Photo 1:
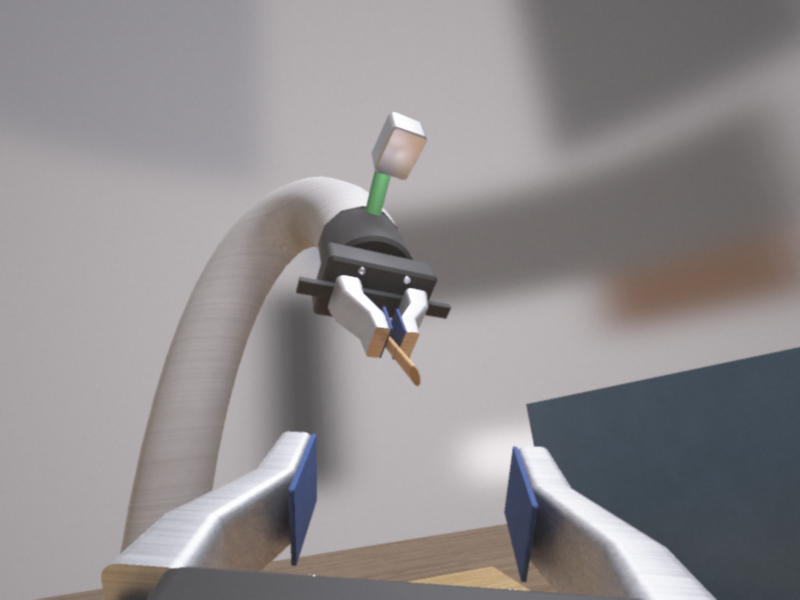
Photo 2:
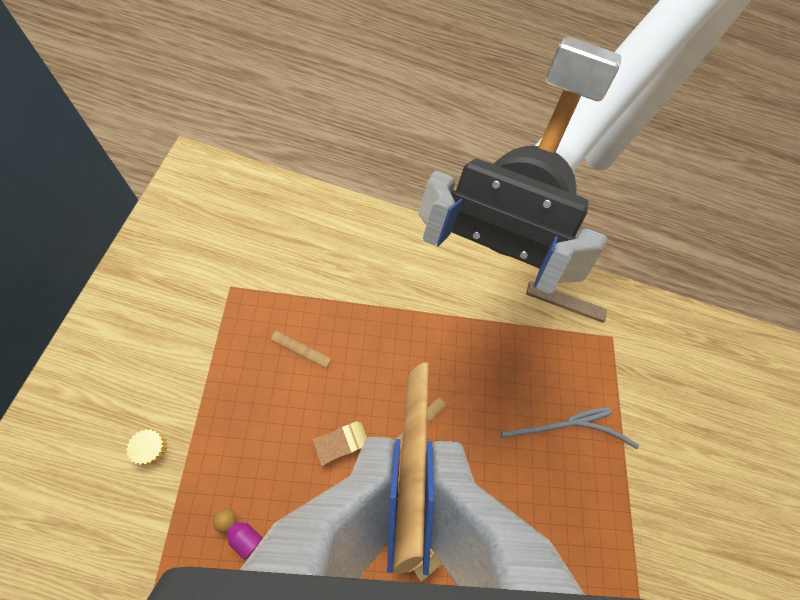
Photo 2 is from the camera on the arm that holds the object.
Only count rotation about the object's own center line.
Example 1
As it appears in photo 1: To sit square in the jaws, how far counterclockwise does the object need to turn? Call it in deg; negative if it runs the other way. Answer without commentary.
-30.0
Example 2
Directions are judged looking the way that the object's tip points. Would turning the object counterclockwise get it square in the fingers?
Yes
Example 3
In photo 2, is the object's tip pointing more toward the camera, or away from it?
Away
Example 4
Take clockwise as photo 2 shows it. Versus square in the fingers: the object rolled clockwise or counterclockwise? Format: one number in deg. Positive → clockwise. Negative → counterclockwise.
30.0
